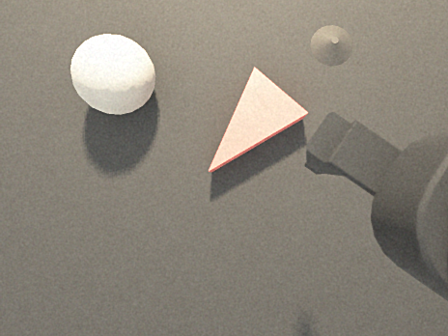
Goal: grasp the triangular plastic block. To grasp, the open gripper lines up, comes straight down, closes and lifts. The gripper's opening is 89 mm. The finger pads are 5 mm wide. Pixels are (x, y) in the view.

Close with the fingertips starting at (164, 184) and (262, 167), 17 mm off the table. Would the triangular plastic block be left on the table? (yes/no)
yes
